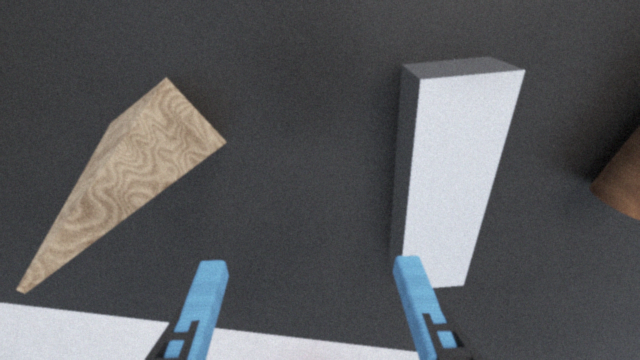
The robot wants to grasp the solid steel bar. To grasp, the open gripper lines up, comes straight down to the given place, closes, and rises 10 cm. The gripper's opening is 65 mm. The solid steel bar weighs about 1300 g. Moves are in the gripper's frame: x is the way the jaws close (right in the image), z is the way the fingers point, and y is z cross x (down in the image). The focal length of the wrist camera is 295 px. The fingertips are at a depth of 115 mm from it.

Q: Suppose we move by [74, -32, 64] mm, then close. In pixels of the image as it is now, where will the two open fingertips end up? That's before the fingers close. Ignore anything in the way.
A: [388, 124] and [511, 123]

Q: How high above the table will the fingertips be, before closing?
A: 7 mm

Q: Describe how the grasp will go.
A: It swings in the fingers, since they grip too far from its center of mass.

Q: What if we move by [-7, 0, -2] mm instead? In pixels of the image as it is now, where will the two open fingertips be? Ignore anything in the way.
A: [207, 274] and [377, 269]

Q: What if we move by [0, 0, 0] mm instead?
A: [227, 269] and [394, 265]

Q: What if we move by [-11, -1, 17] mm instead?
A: [211, 236] and [360, 233]
